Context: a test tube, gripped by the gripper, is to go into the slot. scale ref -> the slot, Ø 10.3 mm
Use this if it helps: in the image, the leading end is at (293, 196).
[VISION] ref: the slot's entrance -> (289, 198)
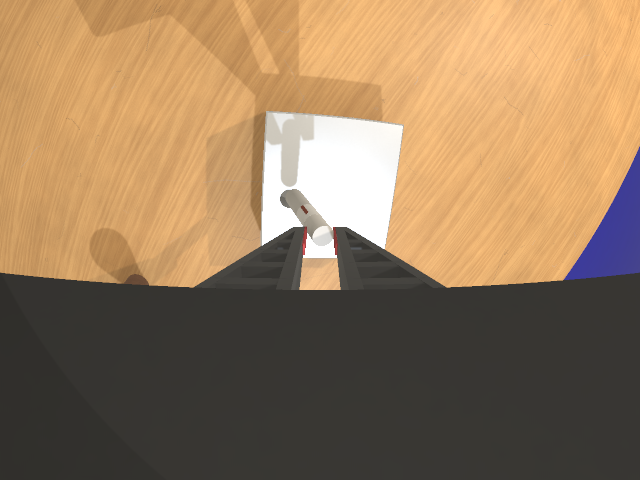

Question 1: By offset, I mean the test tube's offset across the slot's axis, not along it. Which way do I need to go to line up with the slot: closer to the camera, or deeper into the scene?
Deeper into the scene.

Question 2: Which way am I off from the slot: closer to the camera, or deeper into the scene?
Closer to the camera.

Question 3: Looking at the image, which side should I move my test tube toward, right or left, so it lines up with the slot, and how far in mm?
Left, 2.2 mm

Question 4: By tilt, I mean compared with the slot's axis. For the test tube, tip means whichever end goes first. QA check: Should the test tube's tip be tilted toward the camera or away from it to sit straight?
The tip should be tilted 7° away from the camera.

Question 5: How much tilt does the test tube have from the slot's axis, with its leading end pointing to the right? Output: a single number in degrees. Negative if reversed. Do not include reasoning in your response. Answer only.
-9

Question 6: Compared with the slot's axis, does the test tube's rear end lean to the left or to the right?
Right
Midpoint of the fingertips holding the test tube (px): (319, 231)
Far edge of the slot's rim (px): (291, 207)
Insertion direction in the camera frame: [-0.15, -0.39, 0.91]
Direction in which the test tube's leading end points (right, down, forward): [-0.32, -0.44, 0.84]
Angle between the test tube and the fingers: 21 degrees
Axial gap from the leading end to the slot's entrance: 10.1 mm
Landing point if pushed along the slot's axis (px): (291, 191)
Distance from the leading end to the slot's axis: 4.2 mm
